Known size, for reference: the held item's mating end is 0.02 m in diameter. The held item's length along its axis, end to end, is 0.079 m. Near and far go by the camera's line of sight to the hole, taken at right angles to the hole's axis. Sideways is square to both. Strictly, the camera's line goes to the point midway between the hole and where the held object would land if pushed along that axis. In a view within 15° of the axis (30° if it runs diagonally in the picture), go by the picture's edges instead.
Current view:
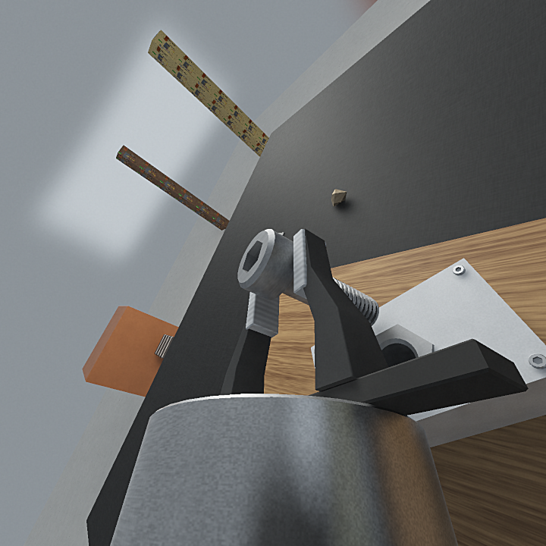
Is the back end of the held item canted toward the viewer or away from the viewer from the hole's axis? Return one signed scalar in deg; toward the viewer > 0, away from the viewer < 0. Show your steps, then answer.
If it were straight, the held item would be seen about 40° from end-on
It's seen about 45° from end-on
Its back end leans 45 - 40 = 5° away from the viewer, so its tip points toward the viewer
Answer: -5
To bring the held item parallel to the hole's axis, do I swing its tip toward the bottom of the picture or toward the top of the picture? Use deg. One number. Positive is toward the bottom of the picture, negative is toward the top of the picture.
7
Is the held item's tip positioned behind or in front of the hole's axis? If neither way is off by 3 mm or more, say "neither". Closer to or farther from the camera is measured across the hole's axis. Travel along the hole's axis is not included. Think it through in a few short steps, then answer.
Tip at (366, 313), hole at (393, 361)
Gap along the axis ≈ 7.3 mm
Pushed straight in, it lands at (372, 318)
Its miss has a component of 41.9 px away from the viewer
Scale that way ≈ 1.62 px/mm
Offset = 41.9 / 1.62 = 25.9 mm
Answer: behind
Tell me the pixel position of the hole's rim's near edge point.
(411, 374)
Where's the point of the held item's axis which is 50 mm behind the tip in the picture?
(300, 280)
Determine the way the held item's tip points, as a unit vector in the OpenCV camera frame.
[0.82, 0.40, 0.41]
